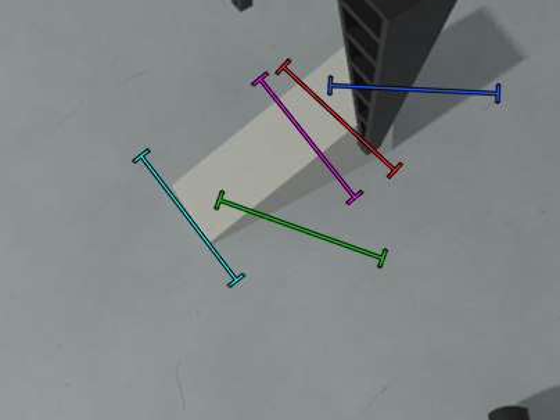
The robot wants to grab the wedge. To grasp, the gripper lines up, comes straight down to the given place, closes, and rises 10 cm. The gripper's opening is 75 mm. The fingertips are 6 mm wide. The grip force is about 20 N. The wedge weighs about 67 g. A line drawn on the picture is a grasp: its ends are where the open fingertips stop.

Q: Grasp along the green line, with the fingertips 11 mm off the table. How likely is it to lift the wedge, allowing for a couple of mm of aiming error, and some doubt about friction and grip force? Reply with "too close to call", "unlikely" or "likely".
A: unlikely
